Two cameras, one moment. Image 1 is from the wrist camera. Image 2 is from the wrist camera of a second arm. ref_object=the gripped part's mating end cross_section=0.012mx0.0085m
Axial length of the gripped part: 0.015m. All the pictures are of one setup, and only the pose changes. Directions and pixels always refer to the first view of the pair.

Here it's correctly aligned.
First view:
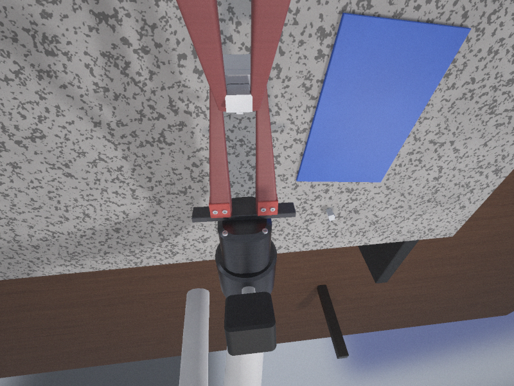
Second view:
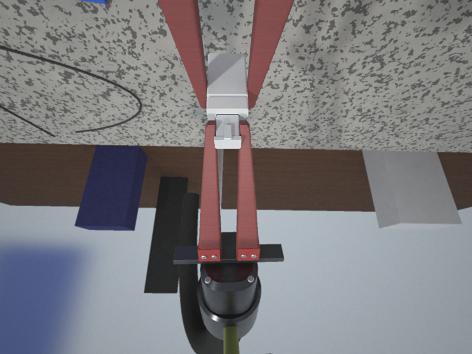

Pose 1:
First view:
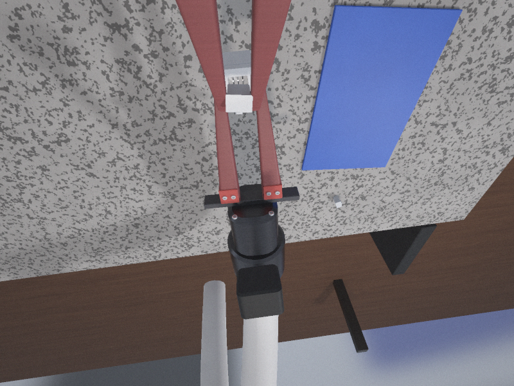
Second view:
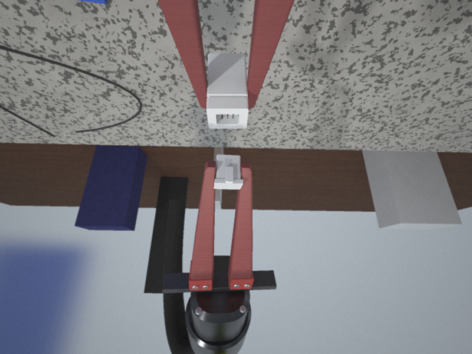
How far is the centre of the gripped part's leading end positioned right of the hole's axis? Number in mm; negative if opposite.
-0.1
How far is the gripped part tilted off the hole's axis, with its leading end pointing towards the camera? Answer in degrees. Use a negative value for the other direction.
0.0
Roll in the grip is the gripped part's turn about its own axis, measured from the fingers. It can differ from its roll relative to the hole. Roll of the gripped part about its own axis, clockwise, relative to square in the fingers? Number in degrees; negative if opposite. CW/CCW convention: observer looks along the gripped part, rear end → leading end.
3.2
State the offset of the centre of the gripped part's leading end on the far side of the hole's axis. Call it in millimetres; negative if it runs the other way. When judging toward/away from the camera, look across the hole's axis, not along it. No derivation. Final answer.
-3.4
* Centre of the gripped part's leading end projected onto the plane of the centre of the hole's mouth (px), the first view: (237, 78)
